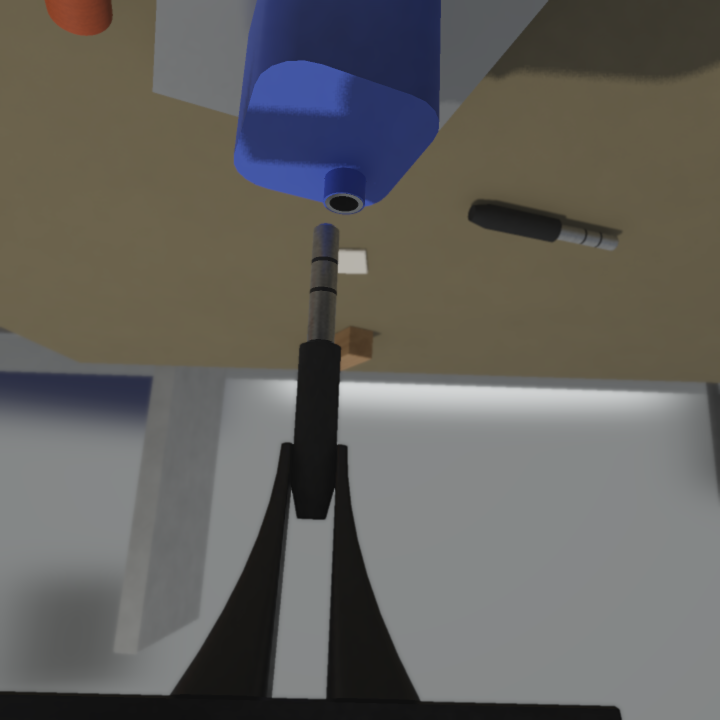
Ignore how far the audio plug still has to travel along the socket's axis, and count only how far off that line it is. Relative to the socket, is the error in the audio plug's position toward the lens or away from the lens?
Away from the lens
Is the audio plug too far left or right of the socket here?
left
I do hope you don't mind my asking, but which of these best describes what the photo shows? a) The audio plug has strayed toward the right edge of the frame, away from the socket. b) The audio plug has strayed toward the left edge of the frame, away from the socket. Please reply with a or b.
b
